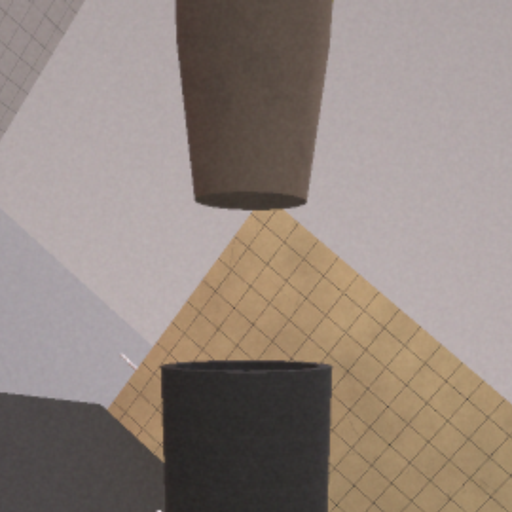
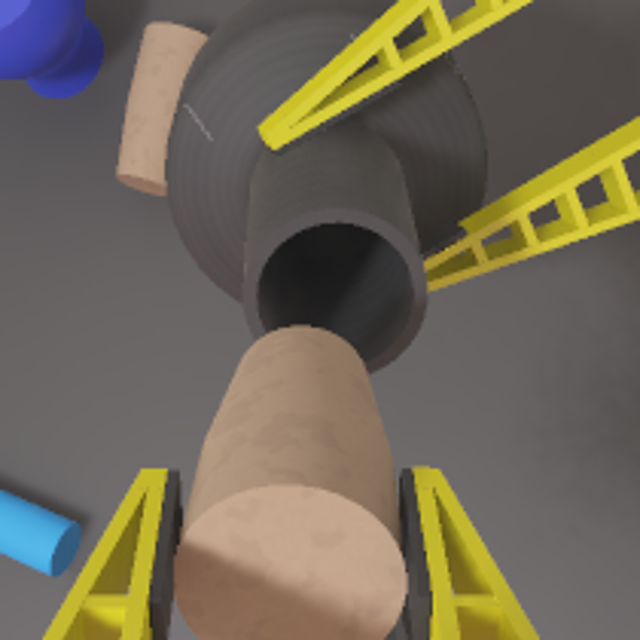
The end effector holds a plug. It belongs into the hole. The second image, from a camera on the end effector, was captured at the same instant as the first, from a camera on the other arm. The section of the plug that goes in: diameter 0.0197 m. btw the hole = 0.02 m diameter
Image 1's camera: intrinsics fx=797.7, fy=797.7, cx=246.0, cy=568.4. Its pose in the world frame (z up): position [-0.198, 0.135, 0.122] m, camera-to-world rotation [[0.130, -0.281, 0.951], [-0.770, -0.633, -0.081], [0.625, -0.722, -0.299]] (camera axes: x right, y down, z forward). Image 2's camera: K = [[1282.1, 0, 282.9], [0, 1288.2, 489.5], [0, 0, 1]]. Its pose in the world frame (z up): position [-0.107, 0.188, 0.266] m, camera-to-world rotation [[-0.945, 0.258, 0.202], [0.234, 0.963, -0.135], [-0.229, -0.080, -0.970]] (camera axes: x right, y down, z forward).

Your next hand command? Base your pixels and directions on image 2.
Swing the plug's back end 2.3° right, pivoting on its leading end. Move the plug 4 mm right and 1 mm toward the camera. Then push it straight in.
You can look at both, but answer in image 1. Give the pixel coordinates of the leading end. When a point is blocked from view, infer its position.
[250, 201]
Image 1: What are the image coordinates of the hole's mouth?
[246, 365]
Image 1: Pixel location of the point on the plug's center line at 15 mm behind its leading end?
[252, 75]
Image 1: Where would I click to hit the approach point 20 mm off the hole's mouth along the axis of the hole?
[246, 206]
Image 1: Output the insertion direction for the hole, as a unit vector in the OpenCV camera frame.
[0.00, 0.95, 0.31]
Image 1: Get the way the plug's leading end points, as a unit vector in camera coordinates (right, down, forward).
[-0.02, 0.96, 0.28]
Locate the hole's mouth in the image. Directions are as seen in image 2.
[335, 298]
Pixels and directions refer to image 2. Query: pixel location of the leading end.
[301, 387]
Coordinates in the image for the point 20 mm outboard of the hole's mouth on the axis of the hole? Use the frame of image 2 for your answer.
[340, 370]
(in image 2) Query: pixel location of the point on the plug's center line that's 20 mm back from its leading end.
[295, 480]
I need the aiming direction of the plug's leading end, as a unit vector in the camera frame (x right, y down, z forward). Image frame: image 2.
[0.04, -0.53, 0.84]
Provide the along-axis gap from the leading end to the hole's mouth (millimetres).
21
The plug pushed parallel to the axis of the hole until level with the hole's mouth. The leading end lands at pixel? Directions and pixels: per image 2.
[300, 309]
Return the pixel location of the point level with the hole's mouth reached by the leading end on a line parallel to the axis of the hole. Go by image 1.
[250, 363]
